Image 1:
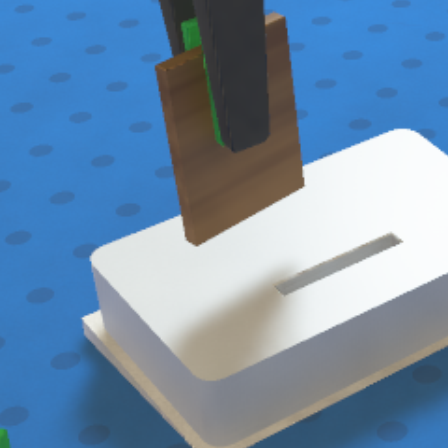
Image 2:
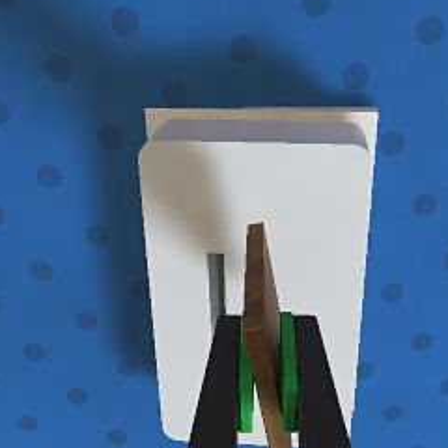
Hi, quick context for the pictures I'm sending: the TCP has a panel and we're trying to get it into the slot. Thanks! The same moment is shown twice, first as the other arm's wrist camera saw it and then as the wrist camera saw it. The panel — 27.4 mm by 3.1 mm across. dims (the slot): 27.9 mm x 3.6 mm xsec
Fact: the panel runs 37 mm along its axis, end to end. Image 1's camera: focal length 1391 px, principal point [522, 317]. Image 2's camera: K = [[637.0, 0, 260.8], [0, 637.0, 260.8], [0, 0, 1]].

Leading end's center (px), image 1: [247, 213]
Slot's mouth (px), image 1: [339, 262]
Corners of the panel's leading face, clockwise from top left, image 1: [186, 241], [294, 181], [304, 187], [196, 247]
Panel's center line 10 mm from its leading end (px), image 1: [240, 169]
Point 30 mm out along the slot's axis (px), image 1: [332, 136]
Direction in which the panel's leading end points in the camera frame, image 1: [0.00, 0.79, 0.61]
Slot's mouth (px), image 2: [217, 309]
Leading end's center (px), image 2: [267, 284]
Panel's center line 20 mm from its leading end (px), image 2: [268, 340]
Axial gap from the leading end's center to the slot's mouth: 10.6 mm
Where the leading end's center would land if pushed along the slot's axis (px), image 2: [270, 260]
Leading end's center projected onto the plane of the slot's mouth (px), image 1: [251, 256]
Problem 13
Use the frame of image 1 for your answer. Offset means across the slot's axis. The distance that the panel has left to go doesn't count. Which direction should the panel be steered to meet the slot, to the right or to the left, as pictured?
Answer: It should be steered to the right.
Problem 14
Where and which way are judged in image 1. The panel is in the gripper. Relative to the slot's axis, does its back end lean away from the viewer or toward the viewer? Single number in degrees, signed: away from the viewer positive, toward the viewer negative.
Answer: 3.6
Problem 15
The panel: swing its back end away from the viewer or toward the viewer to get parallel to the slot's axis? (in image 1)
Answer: Toward
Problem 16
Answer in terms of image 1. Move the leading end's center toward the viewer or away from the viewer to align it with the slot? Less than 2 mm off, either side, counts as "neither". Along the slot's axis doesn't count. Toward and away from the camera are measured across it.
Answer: Toward
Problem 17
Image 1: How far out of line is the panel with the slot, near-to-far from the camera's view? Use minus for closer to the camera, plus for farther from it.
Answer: +4.0 mm
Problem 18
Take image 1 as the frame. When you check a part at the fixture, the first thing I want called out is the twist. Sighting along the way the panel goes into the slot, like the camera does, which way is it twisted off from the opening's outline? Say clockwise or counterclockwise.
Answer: counterclockwise
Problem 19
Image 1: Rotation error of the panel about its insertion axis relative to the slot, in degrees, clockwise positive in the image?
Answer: -10.0
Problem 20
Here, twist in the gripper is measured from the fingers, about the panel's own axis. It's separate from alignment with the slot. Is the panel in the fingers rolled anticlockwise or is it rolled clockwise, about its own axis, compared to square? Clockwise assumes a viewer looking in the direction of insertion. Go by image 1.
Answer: Anticlockwise
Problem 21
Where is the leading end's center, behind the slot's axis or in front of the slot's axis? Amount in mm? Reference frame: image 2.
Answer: 14.8 mm in front
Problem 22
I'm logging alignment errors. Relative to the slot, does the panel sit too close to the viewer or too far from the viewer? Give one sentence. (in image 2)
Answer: It sits too close to the viewer.
